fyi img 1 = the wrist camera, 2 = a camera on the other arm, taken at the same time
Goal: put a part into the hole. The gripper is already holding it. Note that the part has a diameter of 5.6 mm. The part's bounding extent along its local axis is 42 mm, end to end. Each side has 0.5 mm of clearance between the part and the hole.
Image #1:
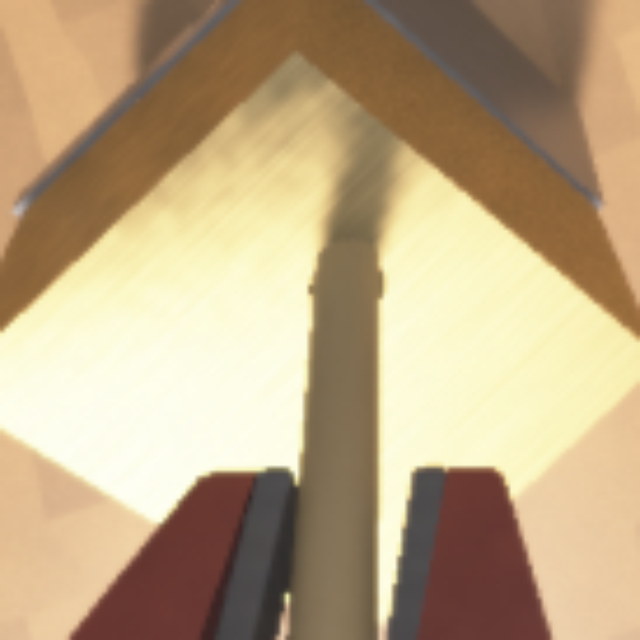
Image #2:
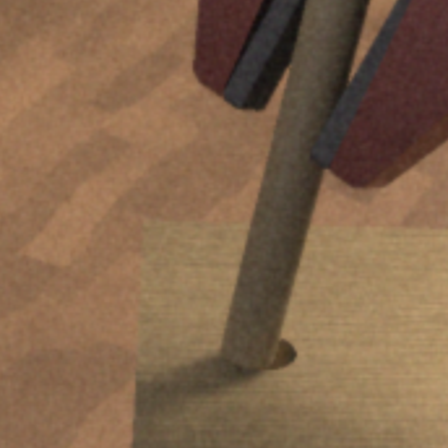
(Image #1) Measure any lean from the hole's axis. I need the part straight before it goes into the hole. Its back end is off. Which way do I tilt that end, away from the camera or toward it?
Toward the camera.

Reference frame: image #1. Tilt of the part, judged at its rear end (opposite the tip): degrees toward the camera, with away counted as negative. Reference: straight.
-11.0°

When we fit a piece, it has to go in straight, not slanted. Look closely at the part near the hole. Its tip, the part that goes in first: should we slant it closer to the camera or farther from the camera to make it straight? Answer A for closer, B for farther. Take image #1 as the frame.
B

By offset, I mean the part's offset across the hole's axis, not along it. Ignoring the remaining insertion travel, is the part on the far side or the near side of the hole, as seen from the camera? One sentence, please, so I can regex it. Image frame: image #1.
It is on the near side.

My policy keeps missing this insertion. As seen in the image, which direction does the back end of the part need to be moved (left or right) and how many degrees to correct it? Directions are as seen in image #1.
Right, 3.4 degrees

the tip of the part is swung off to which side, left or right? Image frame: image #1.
right
